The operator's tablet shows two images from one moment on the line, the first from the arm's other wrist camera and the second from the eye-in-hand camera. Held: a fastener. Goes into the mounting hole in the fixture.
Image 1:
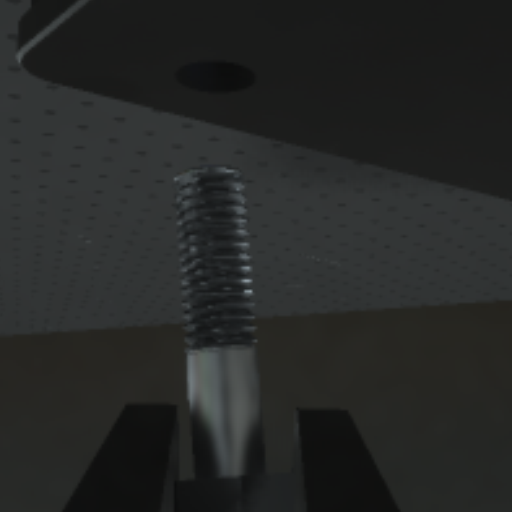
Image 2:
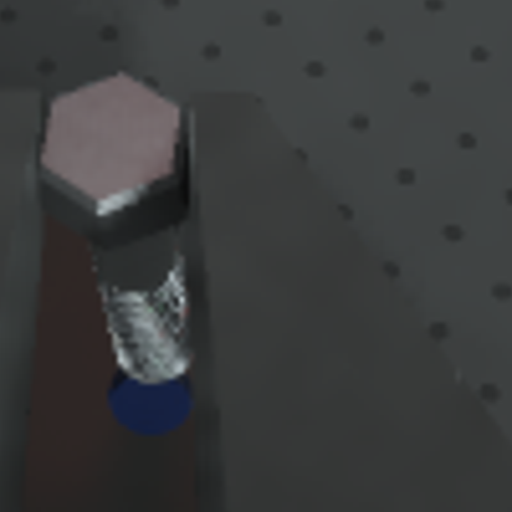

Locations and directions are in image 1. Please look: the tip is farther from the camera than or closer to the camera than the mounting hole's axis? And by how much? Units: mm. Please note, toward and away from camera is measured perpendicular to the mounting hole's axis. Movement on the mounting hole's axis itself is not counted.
0.0 mm

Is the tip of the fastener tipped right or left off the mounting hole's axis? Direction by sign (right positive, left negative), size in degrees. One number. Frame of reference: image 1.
-6
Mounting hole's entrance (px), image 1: (215, 77)
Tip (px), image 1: (208, 175)
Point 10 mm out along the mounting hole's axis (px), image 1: (212, 169)
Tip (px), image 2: (155, 348)
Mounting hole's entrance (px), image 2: (150, 395)
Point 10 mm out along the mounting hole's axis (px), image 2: (151, 351)
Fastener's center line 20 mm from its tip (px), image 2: (135, 250)
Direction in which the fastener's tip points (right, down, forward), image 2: [0.12, 0.55, 0.83]
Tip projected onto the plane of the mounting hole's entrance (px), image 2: (154, 395)
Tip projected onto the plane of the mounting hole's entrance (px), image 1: (211, 77)
